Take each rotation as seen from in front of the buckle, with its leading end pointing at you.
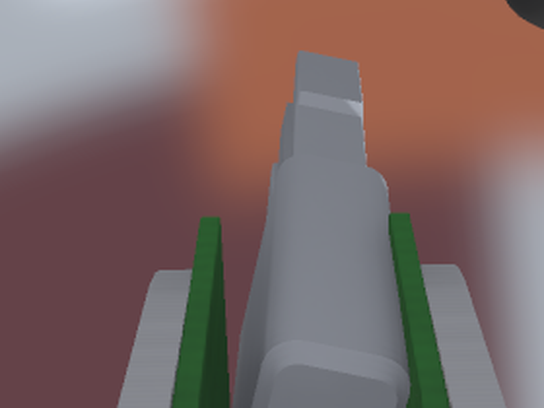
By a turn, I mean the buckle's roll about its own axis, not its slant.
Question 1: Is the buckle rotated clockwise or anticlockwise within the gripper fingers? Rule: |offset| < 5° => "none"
anticlockwise
